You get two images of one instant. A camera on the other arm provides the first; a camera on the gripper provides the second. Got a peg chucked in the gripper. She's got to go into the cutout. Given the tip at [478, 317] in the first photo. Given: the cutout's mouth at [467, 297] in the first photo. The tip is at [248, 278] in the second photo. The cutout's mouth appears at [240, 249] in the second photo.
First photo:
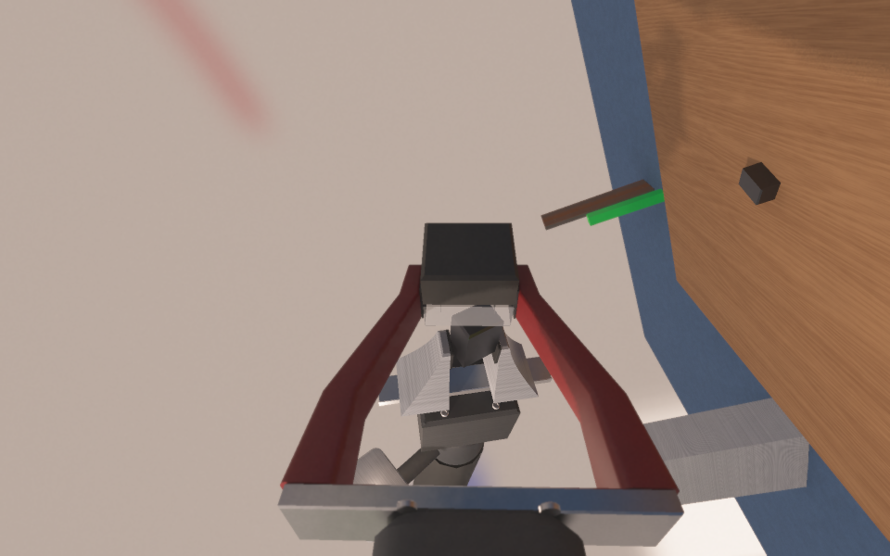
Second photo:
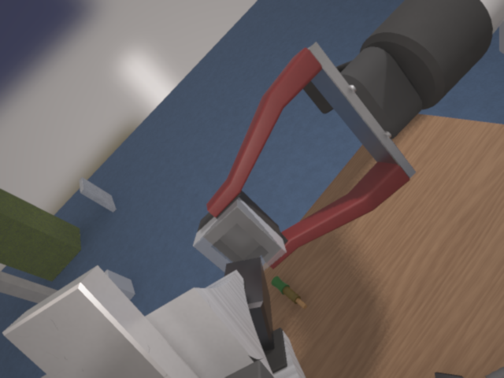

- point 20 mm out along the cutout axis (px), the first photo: [466, 320]
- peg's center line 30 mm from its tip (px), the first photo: [472, 346]
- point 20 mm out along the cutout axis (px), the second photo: [240, 272]
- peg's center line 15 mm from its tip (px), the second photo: [248, 299]
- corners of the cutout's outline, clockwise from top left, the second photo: [210, 246], [236, 223], [269, 252], [243, 274]
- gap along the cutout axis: 18.5 mm
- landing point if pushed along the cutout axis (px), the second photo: [247, 257]
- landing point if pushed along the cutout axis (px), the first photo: [479, 296]
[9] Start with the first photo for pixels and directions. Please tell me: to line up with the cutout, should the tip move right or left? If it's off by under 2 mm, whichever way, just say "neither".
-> left
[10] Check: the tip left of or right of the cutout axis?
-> right
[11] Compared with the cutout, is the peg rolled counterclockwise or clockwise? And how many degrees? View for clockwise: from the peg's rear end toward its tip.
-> clockwise, 31°
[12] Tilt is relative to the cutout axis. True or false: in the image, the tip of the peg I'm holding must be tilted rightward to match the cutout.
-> False
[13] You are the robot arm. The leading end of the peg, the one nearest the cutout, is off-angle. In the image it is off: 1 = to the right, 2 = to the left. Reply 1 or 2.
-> 1
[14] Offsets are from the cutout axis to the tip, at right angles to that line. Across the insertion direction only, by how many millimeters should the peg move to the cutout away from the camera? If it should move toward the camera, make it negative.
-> -1.1 mm
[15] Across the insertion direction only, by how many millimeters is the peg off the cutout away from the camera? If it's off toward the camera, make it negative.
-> +1.1 mm
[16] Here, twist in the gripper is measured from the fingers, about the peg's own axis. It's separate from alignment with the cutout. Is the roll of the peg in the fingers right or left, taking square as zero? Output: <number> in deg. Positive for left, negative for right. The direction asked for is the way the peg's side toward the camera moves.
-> -21
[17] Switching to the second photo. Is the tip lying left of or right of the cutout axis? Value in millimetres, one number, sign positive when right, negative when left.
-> 3.7
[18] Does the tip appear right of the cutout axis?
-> yes
